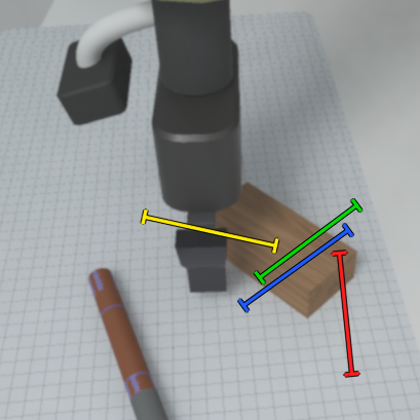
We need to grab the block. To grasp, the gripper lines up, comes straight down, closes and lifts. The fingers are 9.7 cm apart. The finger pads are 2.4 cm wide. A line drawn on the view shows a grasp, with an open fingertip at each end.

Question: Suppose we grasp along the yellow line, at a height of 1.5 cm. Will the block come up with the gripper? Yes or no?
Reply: No
